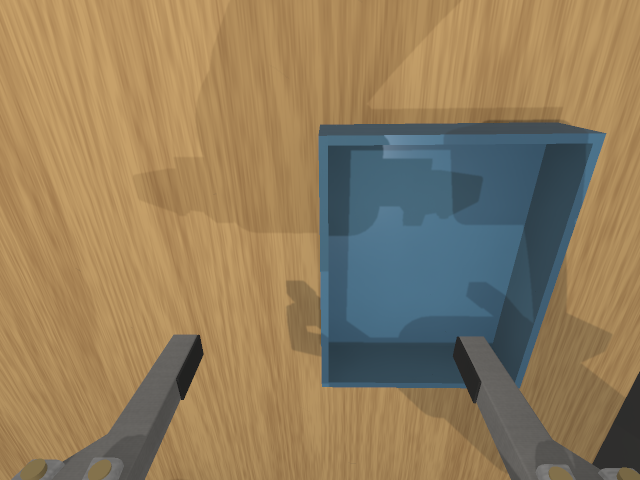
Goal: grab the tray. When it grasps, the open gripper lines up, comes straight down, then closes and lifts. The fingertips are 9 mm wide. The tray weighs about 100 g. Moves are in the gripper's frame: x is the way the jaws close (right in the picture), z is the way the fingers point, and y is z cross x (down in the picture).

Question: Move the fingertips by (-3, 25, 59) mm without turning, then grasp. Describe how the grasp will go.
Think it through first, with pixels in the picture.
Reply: Open fingertips: (239, 301) and (404, 302)
Their height above the table: 28 mm
Way in: clear.
The fingers overlap it by 6 mm from their tips.
Width at the pads: 3 mm
Once gripped, the pads press on it head-on.
Weight: about 100 g
Center of mass: (425, 261), 58 mm horizontally from the middle of where it's gripped
The pads can hold that.
Answer: It's held firmly, and lifts cleanly.
